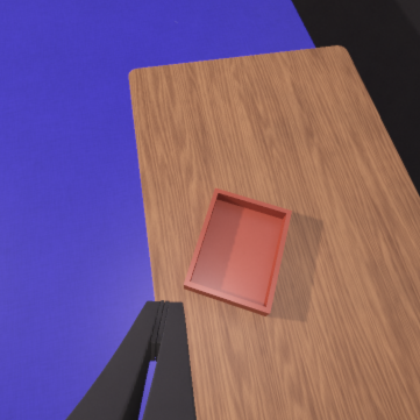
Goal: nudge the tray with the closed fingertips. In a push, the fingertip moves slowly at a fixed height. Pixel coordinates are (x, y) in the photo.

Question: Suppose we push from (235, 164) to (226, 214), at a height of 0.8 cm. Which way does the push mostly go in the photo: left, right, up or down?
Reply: down

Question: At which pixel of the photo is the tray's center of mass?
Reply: (238, 249)

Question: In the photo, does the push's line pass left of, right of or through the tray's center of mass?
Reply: Left of it

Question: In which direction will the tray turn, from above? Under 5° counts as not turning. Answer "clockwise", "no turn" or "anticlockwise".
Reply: anticlockwise
